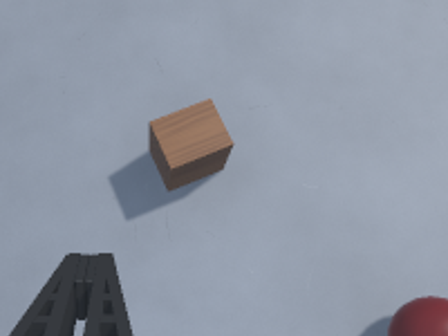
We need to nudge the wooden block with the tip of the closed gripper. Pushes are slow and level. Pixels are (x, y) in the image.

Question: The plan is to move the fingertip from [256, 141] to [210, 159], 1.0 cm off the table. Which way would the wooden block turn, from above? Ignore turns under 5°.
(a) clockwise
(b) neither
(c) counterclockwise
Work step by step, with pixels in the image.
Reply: In the image, it goes mostly left.
The center of mass is at [188, 147]. Projected to the push's height, it's at [187, 152].
The push's line passes below the center of mass.
Pushing left, below the center of mass, turns it clockwise.
Answer: a
